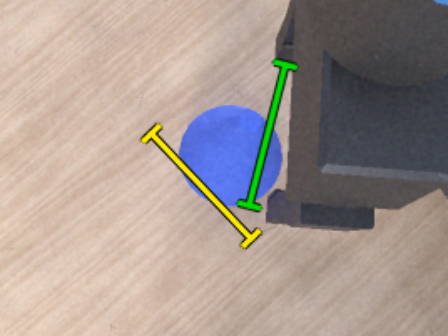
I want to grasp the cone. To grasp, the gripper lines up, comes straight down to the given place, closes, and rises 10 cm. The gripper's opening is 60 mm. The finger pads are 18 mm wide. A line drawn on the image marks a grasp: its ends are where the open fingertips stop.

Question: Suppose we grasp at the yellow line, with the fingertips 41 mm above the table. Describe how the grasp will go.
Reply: The fingers miss it, and close on air.
